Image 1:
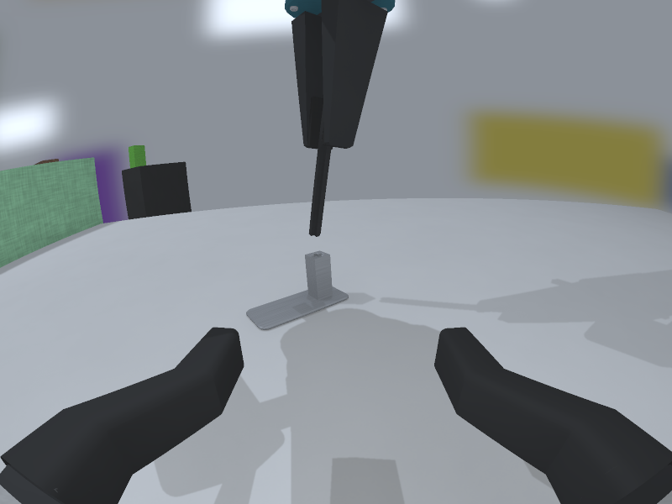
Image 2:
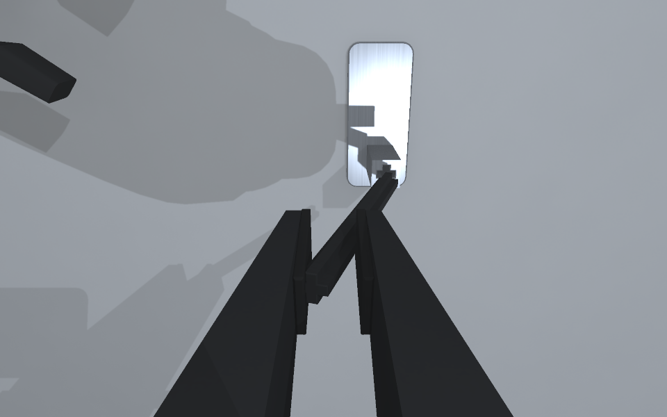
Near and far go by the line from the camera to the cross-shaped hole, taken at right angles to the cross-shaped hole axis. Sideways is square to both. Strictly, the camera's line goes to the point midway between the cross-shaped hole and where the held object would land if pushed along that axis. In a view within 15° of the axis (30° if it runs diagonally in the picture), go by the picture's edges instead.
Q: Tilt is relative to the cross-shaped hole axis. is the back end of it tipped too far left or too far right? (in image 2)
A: left

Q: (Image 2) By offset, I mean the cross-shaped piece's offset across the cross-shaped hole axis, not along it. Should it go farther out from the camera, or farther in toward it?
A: Farther out from the camera, 1.4 mm.

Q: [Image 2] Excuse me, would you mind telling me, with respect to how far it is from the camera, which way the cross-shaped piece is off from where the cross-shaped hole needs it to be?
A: Too near the camera

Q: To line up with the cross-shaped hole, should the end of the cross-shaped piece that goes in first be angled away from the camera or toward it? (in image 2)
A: toward

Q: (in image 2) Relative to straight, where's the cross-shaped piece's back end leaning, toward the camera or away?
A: It's leaning toward the camera.

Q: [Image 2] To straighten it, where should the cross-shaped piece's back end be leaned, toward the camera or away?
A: It should be leaned away from the camera.
